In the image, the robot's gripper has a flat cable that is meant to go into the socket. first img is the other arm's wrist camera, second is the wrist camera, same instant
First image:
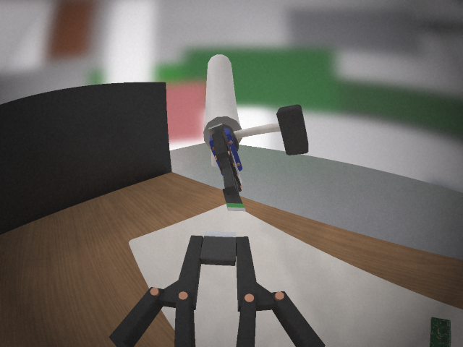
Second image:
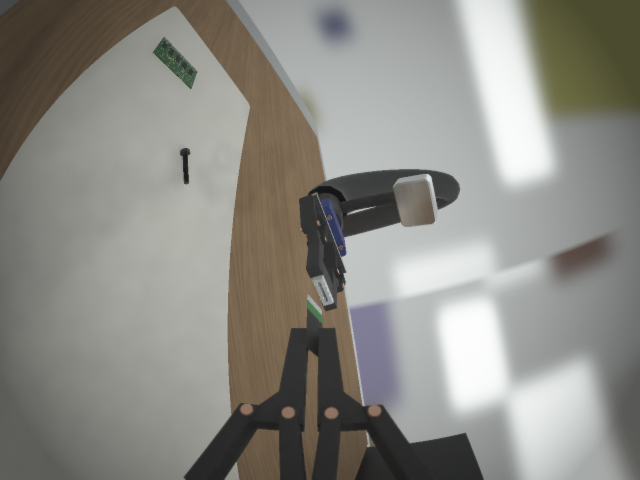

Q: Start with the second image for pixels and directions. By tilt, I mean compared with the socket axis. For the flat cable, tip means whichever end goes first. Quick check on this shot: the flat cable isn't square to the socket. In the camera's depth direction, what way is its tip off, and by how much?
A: Toward the camera, 11.0°
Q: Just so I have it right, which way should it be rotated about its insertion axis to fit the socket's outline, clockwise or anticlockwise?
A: Clockwise
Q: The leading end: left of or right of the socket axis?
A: Left
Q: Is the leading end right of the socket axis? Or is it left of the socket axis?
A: Left
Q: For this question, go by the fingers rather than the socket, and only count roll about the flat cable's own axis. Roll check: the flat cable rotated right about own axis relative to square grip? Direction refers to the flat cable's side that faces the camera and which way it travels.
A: No
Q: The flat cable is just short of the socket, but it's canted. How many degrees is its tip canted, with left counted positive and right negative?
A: +4.0°
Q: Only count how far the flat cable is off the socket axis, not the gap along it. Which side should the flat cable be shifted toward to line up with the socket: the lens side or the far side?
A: the far side
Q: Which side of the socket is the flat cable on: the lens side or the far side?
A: the lens side
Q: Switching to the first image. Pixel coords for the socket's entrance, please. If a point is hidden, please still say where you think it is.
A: (220, 234)
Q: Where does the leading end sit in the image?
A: (236, 210)
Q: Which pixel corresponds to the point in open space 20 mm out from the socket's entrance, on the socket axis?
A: (222, 216)
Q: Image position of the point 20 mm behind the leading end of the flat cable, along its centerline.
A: (232, 197)
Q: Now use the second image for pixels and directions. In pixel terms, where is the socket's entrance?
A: (323, 292)
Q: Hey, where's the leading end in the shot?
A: (314, 302)
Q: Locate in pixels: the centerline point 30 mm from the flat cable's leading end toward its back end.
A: (314, 348)
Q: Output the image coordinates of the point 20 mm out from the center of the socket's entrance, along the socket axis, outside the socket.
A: (322, 310)
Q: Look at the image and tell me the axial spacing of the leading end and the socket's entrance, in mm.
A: 26.9 mm
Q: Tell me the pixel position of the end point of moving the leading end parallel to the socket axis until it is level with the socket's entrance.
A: (317, 278)
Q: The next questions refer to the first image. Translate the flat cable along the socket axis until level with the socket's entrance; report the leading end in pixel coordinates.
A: (236, 234)
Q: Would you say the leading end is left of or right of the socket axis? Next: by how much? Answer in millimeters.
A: Right, 11.2 mm
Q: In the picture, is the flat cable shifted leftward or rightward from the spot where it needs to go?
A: It's shifted rightward.
